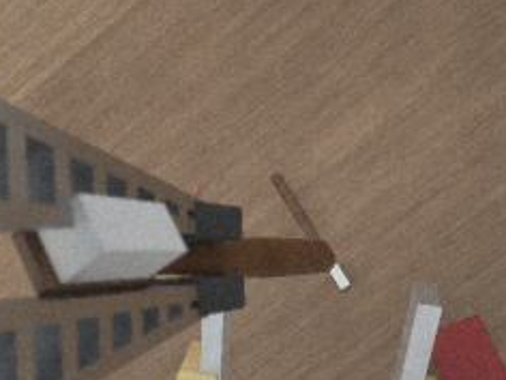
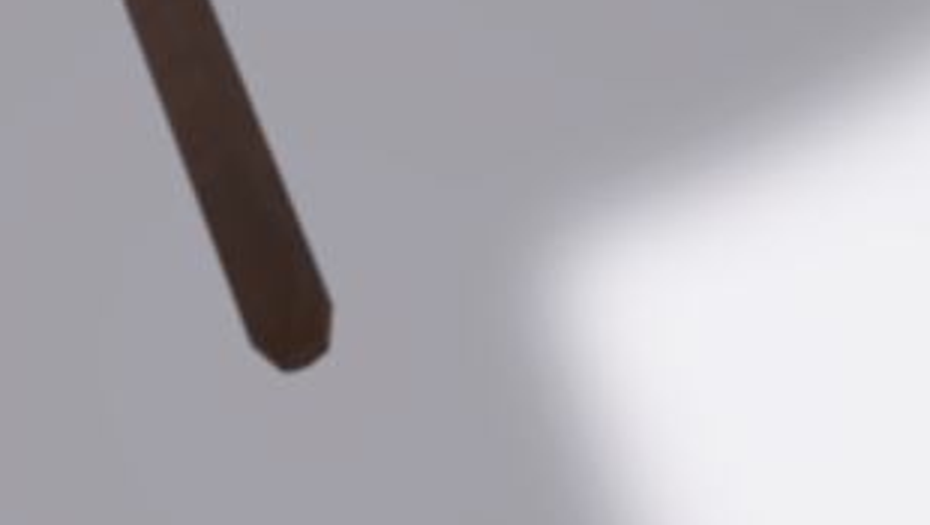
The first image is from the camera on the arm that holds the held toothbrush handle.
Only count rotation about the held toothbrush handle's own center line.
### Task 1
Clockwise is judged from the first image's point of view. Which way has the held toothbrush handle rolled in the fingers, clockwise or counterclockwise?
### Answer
counterclockwise
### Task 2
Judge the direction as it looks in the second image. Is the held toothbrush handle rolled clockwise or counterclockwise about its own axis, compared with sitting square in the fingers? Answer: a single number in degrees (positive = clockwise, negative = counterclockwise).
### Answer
28
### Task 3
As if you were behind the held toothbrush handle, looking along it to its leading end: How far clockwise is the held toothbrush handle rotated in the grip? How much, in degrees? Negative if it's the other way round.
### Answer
-28
